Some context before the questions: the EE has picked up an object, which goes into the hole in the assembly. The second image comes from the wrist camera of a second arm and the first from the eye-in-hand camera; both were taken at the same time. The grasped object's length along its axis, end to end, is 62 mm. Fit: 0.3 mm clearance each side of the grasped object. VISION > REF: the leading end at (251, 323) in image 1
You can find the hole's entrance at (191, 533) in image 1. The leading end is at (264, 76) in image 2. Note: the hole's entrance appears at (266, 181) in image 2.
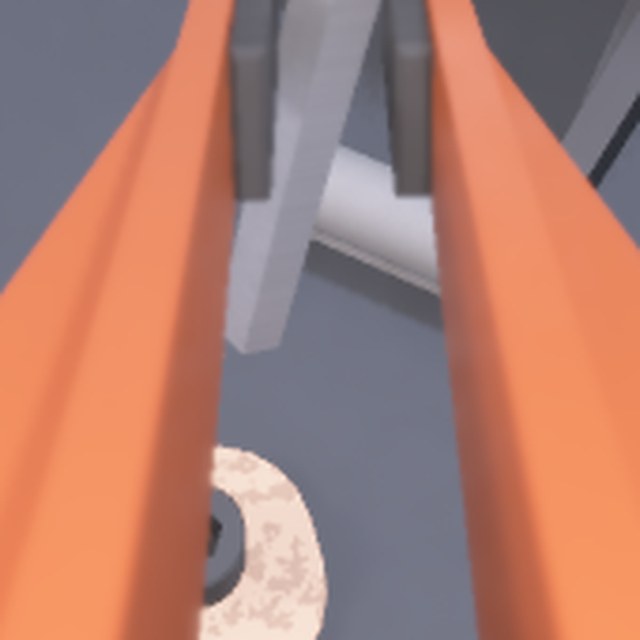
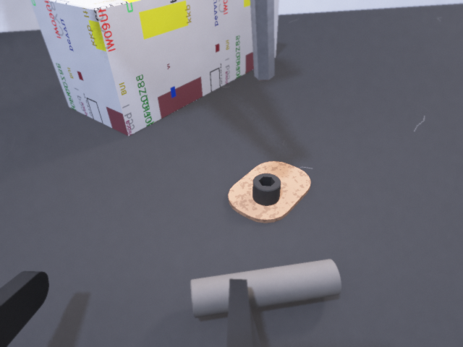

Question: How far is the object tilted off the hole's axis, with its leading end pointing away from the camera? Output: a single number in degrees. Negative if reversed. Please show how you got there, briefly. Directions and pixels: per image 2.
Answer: If it were straight, the object would be seen about 68° from end-on
It's seen about 63° from end-on
Its top leans 68 - 63 = 5° towards the camera, so its leading end points away from the camera
So: 5
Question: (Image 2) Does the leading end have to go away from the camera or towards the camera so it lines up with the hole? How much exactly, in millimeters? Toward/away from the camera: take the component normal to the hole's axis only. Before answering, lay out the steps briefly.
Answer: Image 2: leading end at (264, 76), hole at (266, 181)
Image 1: leading end at (251, 323), hole at (191, 533)
Let g be the gap along the axis, d the offset away from image 2's camera, and s the offset to the right in image 2
s ≈ -2.8 mm
In image 2 it looks 33.5 mm out along the axis: 0.77 g + 0.64 d + 0.01 s = 33.5
In image 1 it looks 17.0 mm out along the axis: 0.3 g - 0.62 d + 0.72 s = 17.0
Solving: g = 49.2 mm, d = -6.8 mm
So: away, 6.8 mm
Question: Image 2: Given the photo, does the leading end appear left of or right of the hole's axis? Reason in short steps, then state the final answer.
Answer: Leading end at (264, 76), hole at (266, 181)
Gap along the axis ≈ 49.4 mm
Pushed straight in, it lands at (259, 191)
Its miss has a component of 6.6 px left
Scale that way ≈ 2.37 px/mm
Offset = 6.6 / 2.37 = 2.8 mm
So: left
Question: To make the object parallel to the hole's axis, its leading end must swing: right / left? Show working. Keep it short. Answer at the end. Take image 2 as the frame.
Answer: Leading end at (264, 76)
20 mm back along its center line: (262, 10)
If it were straight, that would be at (267, 8)
The difference has a component of 4.8 px left
At about 3.58 px/mm, that's 4.8 / 3.58 = 1.3 mm
Its top leans asin(1.3 / 20) = 4° that way, so its leading end points right
So: left
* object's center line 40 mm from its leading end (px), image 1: (315, 73)
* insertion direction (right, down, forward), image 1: [-0.06, 0.54, 0.84]
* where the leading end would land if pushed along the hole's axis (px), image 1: (252, 503)
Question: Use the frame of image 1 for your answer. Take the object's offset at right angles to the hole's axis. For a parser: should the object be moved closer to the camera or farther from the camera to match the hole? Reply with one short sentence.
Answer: It should be moved closer to the camera.
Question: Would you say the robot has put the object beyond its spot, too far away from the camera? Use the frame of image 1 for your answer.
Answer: Yes
